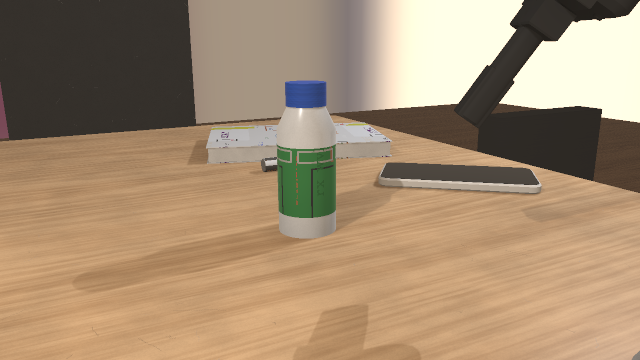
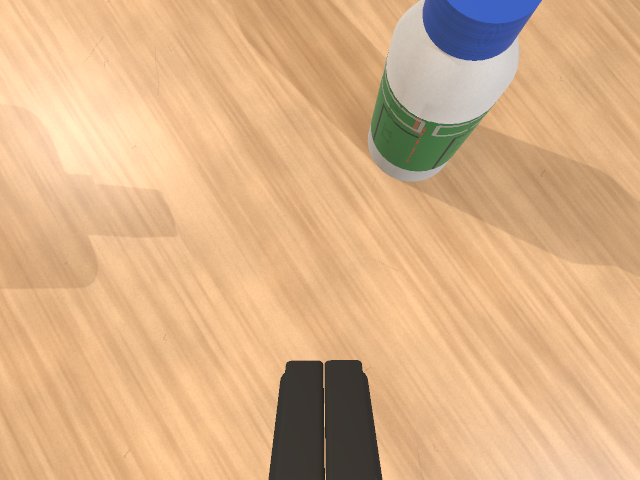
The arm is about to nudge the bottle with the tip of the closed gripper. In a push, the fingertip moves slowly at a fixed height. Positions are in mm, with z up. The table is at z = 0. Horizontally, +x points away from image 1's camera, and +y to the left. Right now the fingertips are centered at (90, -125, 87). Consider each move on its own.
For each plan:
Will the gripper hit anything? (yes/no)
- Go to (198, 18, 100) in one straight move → yes
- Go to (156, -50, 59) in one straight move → yes
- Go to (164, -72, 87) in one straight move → no
